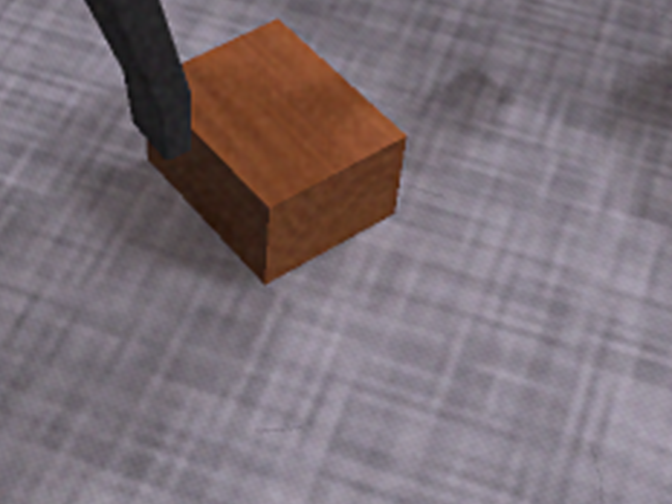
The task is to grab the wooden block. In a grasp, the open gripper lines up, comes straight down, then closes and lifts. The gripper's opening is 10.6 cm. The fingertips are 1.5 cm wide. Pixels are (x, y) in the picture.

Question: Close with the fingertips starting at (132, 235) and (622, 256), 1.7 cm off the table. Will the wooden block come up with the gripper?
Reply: No
